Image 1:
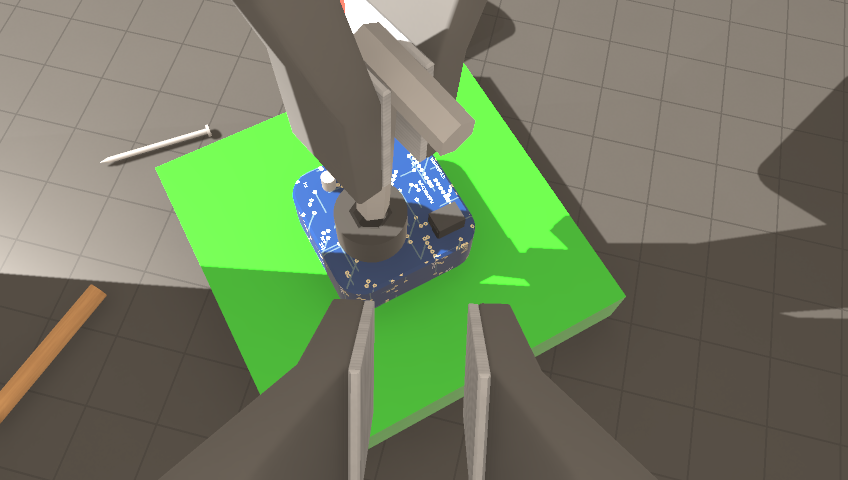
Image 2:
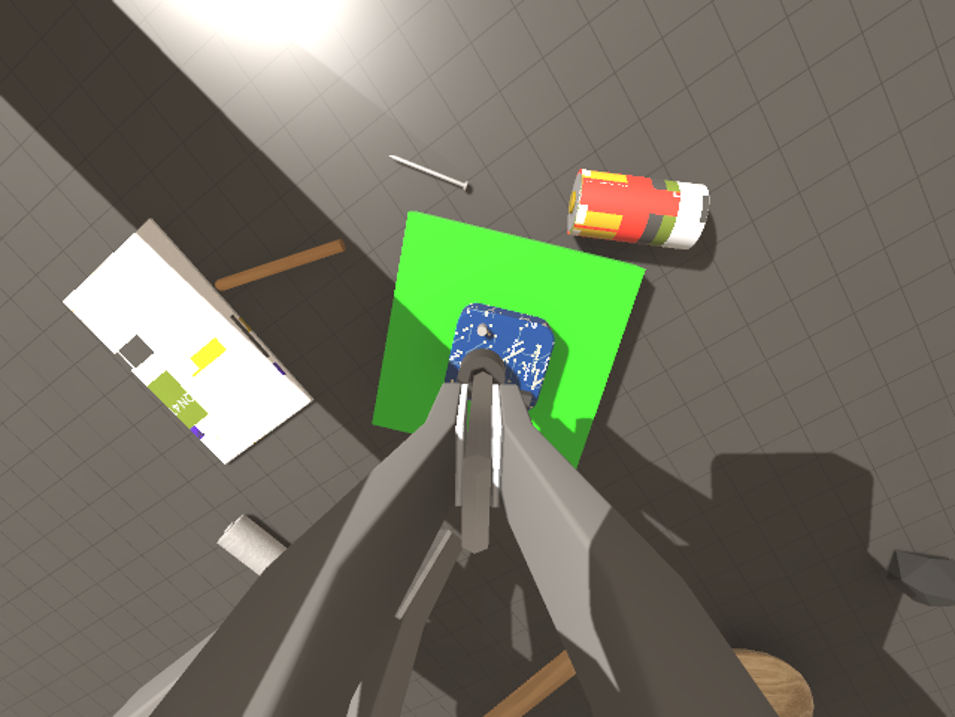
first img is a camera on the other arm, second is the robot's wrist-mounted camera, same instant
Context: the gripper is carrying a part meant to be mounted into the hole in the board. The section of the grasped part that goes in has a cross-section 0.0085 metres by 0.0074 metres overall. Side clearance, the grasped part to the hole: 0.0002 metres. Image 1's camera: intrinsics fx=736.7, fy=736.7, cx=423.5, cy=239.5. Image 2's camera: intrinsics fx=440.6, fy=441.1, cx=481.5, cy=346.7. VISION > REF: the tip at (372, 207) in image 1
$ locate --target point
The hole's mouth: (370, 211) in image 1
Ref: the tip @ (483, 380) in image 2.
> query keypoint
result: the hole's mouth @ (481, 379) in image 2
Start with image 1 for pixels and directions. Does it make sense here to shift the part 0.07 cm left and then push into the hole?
Not yet. Tilt the part's tail end 2° left, pivoting on its tip. Twist it 11° clockwise, as seen from its tail end. Then make that move, and push it straight in.
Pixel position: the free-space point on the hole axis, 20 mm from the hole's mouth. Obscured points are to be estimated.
(367, 173)
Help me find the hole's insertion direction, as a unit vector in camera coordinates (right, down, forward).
[-0.03, 0.41, 0.91]
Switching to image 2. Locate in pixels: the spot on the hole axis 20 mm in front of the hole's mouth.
(478, 400)
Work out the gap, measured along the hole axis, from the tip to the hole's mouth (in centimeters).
0.14
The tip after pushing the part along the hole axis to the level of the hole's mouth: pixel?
(483, 379)
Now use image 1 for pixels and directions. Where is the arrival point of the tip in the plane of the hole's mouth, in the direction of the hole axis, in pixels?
(373, 209)
